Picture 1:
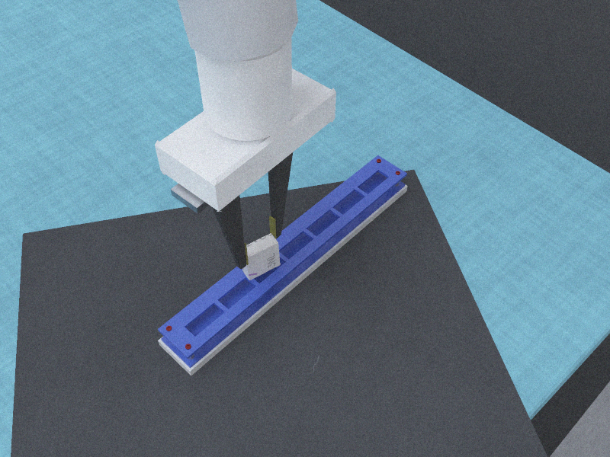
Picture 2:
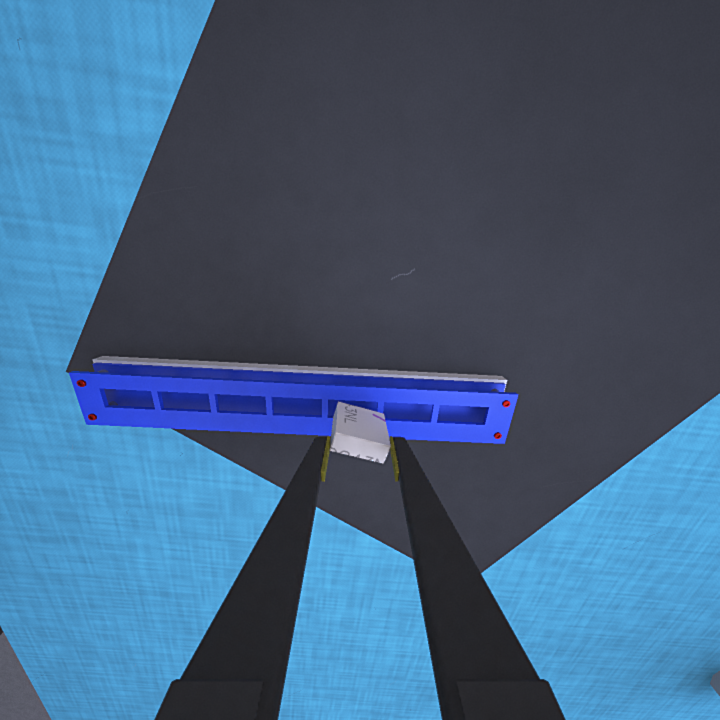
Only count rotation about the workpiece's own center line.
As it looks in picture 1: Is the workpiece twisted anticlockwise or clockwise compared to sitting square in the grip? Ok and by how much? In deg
Clockwise, 17.8°
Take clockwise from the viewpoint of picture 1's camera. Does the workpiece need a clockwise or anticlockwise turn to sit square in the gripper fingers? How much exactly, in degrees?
Anticlockwise, 17.8°
